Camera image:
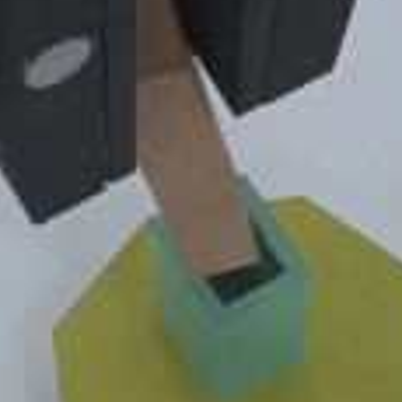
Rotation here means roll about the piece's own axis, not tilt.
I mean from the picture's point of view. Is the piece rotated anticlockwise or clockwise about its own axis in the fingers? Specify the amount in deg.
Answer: Clockwise, 18°

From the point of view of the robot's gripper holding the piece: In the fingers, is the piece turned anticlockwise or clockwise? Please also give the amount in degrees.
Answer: Clockwise, 18°
